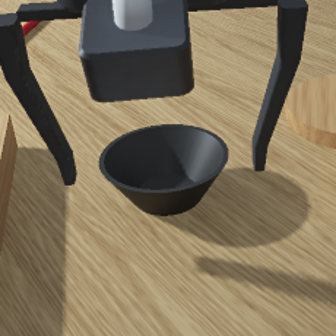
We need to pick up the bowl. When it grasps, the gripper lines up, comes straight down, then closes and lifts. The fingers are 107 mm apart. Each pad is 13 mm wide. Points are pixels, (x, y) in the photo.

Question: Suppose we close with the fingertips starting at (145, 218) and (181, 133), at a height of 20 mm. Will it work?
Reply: Yes
